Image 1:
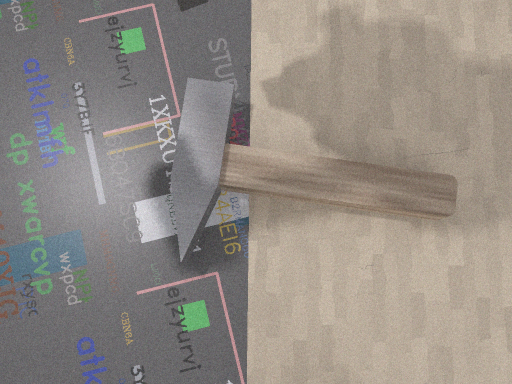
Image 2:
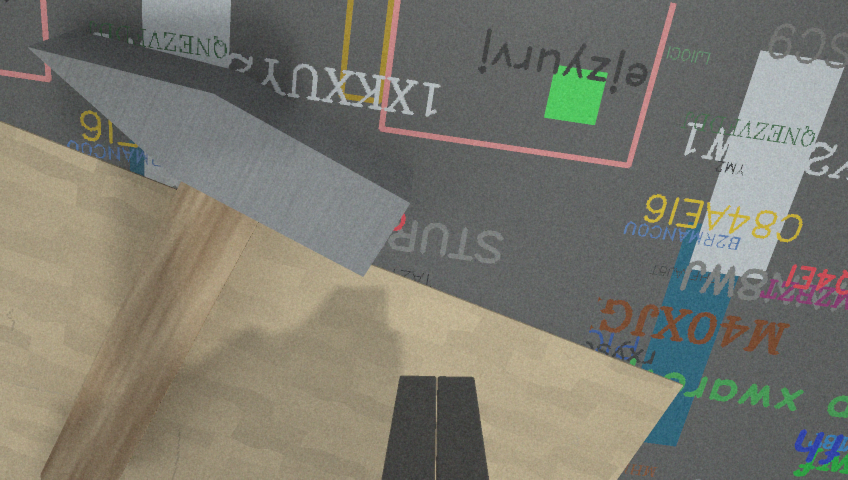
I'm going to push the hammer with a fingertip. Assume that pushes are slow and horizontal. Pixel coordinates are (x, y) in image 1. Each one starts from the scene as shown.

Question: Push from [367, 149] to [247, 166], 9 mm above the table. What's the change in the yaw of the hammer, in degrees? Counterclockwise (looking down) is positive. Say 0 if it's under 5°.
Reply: -26

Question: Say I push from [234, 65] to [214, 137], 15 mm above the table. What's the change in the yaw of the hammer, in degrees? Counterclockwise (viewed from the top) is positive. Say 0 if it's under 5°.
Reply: 0

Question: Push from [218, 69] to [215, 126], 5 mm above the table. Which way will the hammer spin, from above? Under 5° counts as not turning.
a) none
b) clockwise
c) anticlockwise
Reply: a

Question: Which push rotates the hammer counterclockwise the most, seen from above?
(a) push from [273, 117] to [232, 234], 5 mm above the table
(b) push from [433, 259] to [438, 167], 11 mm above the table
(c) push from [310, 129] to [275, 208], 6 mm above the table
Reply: (b)
